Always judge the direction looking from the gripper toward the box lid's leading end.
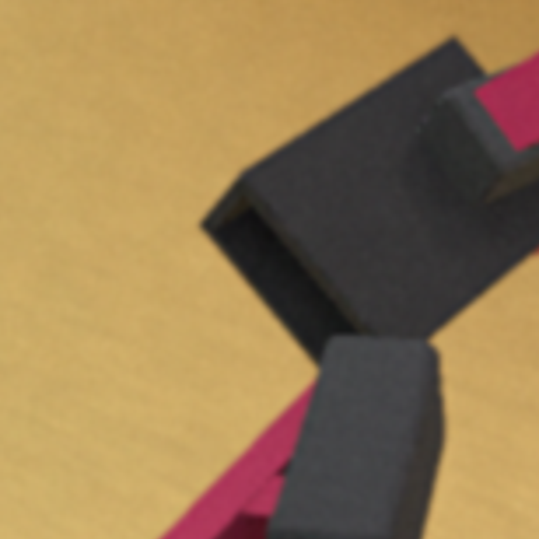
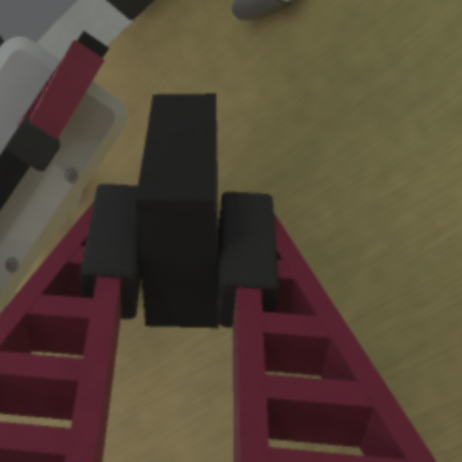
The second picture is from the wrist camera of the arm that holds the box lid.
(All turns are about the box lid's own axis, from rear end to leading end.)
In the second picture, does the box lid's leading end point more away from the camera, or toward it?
away

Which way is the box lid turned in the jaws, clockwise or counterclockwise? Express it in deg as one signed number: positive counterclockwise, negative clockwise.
4

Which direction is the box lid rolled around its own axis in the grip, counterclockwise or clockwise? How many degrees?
counterclockwise, 4 degrees
